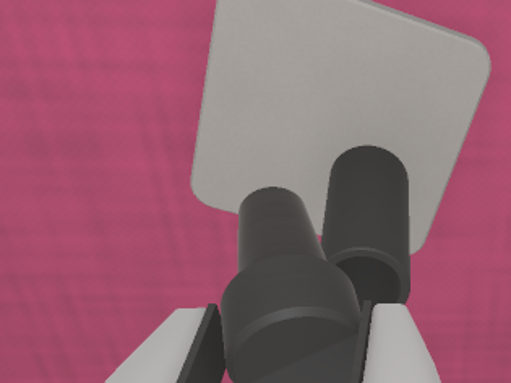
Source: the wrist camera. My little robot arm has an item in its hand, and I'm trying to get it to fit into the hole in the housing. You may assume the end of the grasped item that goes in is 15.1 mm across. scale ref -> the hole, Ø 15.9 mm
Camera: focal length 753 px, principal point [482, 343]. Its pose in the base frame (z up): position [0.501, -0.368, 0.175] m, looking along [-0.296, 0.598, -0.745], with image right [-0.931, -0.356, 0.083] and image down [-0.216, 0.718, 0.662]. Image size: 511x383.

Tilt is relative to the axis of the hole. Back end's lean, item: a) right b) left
a
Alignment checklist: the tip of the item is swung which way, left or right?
left
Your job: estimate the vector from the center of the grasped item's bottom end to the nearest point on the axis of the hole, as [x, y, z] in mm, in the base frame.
[-20.8, 16.2, 0.0]
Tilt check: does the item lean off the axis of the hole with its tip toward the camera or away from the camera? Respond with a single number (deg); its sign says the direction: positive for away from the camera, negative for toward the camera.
-3
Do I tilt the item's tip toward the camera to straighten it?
No.
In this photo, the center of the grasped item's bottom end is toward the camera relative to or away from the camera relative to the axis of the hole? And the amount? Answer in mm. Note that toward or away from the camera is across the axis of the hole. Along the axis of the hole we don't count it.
Toward, 18.6 mm
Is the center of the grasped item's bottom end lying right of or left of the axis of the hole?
Left
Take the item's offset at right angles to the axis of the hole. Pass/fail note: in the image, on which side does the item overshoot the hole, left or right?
Left
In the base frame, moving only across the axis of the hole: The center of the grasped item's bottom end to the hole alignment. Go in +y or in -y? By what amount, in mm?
+y, 16.2 mm
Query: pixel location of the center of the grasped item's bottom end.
[272, 214]
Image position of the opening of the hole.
[363, 287]
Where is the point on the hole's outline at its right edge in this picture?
[400, 293]
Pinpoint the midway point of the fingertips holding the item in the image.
[296, 325]
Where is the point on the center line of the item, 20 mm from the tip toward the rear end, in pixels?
[286, 288]
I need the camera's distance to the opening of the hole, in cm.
16.0 cm
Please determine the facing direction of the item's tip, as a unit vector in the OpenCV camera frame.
[-0.29, -0.71, 0.64]
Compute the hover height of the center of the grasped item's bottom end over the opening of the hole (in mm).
6.8 mm
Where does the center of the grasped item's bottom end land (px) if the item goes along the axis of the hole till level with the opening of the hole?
[277, 195]
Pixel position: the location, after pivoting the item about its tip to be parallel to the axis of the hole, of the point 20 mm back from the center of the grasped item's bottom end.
[257, 280]
